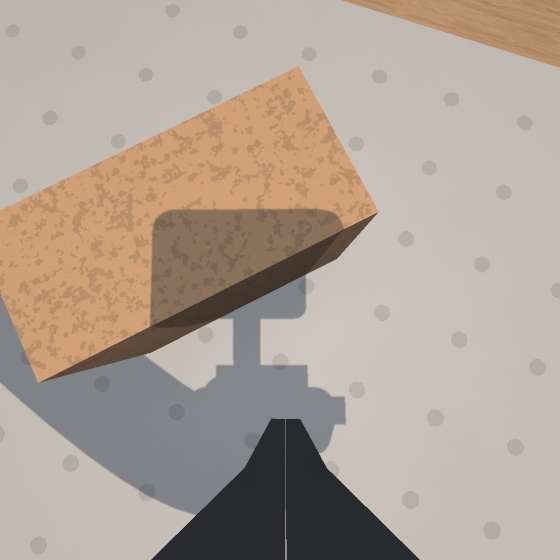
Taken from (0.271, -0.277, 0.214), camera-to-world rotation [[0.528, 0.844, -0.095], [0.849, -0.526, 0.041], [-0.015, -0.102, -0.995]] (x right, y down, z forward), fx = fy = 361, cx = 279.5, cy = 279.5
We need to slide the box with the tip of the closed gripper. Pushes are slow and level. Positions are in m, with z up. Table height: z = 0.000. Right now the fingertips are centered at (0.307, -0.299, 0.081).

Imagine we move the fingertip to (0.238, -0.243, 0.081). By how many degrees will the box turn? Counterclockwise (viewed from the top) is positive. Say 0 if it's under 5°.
21

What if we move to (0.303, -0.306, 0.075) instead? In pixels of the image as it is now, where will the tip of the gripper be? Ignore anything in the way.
(264, 431)

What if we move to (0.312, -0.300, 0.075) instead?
(291, 444)
